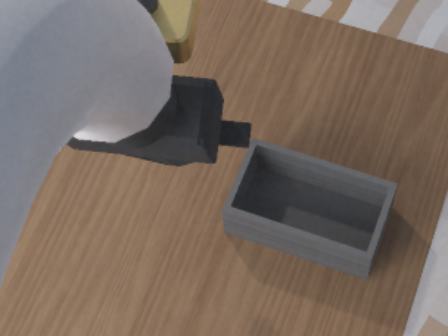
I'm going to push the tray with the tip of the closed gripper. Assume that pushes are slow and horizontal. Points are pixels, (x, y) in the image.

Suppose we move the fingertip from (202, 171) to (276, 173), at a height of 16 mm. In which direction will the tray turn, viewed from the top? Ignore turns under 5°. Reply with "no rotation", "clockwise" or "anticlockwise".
clockwise
